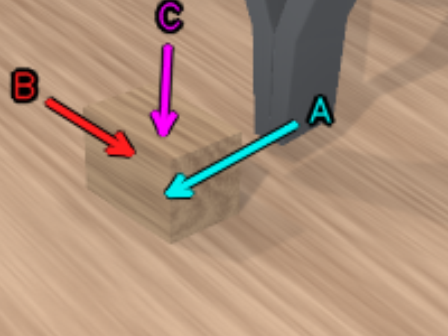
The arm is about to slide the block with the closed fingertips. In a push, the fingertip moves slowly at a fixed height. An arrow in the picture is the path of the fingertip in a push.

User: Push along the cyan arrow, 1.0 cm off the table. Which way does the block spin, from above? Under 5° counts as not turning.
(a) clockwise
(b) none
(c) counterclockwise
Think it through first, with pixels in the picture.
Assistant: The push goes from [294, 125] to [169, 193].
In the picture, it goes mostly left.
The center of mass is at [161, 160].
The push's line passes below the center of mass.
Pushing left, below the center of mass, turns it clockwise.
Answer: a
